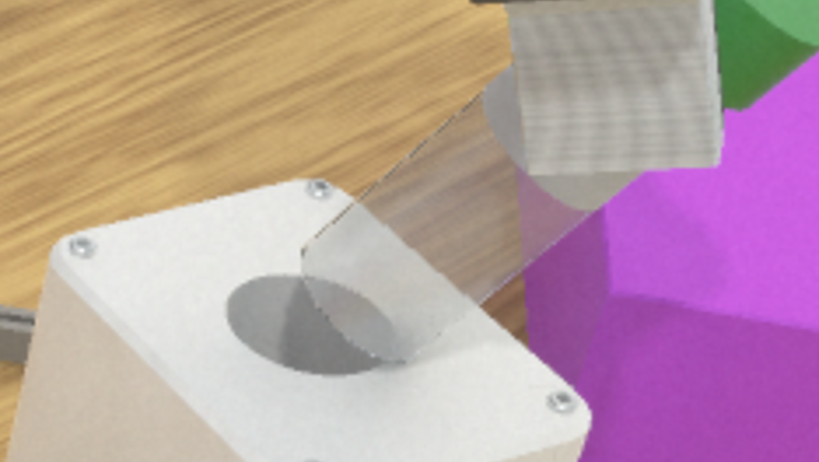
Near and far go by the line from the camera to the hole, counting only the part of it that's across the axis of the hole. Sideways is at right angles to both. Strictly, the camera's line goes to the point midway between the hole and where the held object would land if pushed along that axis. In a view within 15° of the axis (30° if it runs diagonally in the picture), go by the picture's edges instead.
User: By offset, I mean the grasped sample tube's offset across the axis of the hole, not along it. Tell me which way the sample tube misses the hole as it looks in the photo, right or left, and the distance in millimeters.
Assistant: Right, 5.1 millimeters
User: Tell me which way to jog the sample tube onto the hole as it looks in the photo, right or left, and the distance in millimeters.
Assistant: Left, 5.1 millimeters
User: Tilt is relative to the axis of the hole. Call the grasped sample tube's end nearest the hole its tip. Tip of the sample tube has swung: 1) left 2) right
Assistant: 1
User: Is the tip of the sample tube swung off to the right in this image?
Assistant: No.
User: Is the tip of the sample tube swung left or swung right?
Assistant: It's swung left.
